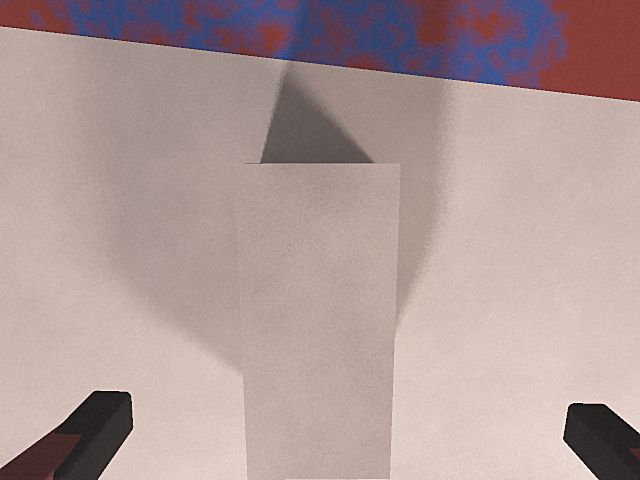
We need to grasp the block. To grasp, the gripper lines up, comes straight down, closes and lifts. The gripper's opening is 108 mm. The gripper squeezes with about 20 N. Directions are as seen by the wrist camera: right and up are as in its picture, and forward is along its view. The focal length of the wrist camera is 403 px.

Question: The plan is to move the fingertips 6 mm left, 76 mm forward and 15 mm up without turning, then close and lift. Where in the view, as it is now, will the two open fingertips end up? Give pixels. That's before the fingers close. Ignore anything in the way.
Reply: [199, 302] and [444, 309]

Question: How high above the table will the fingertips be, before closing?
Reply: 34 mm

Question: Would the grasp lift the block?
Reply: Yes.
